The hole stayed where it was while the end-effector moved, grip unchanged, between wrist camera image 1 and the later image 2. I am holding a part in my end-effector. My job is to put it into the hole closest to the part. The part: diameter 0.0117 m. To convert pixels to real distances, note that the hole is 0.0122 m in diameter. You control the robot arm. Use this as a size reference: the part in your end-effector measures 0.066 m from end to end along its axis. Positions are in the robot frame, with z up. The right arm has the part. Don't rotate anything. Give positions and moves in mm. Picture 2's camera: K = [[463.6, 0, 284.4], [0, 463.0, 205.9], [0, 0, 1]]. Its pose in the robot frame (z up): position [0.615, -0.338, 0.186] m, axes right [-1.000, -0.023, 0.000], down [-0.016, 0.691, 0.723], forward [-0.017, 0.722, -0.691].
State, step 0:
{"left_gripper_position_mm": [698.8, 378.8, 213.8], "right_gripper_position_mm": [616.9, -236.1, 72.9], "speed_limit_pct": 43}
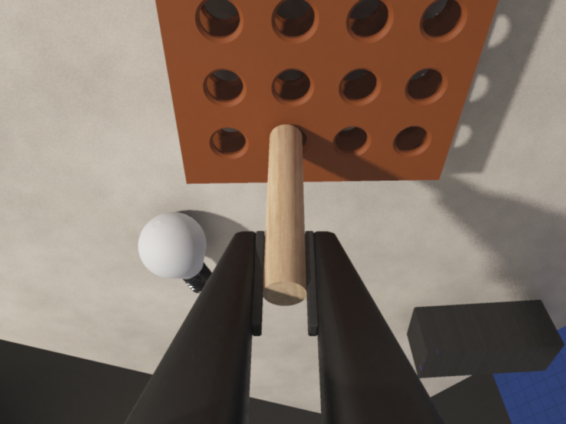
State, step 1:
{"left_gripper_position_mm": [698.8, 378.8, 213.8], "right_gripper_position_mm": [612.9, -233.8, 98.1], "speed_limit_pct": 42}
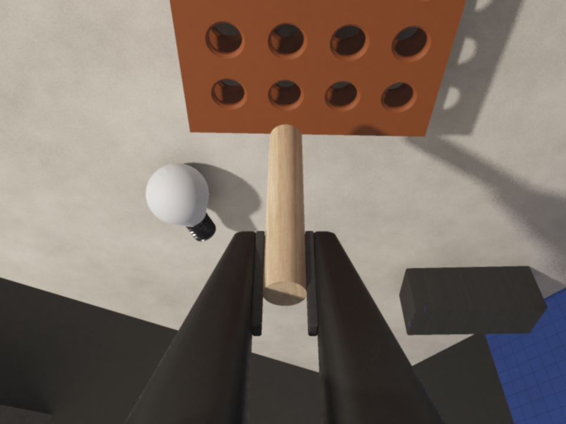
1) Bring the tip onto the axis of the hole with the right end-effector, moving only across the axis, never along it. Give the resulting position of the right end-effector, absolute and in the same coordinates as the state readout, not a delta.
[612.9, -234.1, 98.1]

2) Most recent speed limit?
42%

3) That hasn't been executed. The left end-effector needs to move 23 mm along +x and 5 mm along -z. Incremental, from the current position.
[23.0, 0.0, -5.0]

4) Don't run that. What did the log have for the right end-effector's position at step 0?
[616.9, -236.1, 72.9]
